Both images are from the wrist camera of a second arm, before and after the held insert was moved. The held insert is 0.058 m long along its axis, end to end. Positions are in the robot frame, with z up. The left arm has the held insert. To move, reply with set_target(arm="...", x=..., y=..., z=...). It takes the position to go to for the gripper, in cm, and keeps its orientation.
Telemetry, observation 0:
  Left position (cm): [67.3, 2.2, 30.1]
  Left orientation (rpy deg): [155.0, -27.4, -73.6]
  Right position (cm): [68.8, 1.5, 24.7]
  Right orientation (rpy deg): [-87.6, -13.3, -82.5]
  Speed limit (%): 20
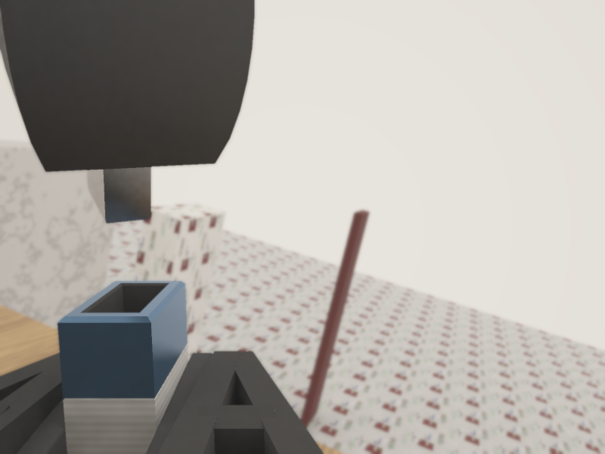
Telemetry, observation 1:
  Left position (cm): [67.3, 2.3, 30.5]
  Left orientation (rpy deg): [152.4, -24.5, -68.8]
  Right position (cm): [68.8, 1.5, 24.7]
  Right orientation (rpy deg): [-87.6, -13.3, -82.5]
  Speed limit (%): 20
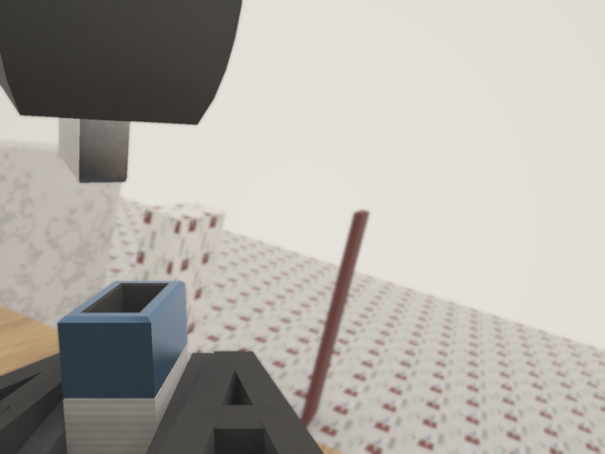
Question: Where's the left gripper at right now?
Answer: [67.3, 2.3, 30.5]
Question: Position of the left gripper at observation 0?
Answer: [67.3, 2.2, 30.1]
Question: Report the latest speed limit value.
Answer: 20%
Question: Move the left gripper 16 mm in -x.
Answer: set_target(arm="left", x=65.7, y=2.3, z=30.5)
